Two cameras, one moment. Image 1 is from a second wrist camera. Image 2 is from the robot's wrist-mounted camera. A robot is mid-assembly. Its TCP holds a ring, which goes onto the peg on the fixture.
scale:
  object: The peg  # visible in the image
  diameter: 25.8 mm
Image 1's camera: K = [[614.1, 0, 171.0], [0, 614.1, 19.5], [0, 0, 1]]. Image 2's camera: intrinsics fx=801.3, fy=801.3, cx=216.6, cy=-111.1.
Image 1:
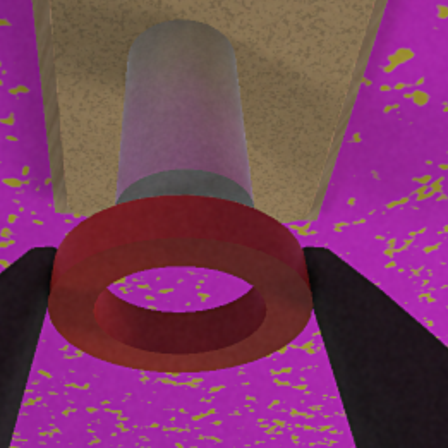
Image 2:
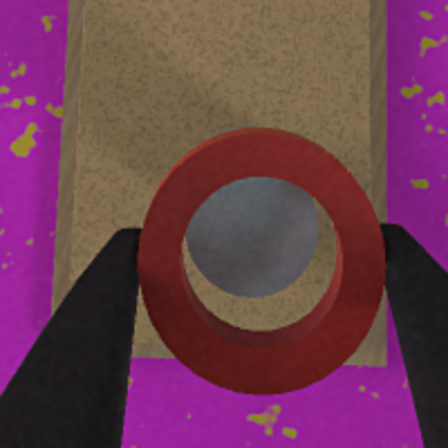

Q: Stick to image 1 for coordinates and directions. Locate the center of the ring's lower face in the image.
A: (179, 270)
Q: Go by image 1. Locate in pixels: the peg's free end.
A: (184, 214)
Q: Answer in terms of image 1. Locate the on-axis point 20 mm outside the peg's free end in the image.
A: (186, 322)
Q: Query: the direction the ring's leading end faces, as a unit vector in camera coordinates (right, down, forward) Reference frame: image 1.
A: [0.00, -0.61, 0.80]
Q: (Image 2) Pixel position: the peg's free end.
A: (251, 226)
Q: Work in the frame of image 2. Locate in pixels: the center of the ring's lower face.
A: (259, 248)
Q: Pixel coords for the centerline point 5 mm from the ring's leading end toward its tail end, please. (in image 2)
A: (261, 256)
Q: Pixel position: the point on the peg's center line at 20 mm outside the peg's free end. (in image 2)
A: (255, 258)
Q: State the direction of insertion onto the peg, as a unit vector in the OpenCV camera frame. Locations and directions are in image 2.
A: [0.01, 0.15, 0.99]
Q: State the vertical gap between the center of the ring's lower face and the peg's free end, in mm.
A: 11.6
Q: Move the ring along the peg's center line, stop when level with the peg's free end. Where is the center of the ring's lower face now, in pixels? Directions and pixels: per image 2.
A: (257, 230)
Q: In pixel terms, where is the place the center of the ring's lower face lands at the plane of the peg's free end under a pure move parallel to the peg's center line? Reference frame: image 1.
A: (178, 211)
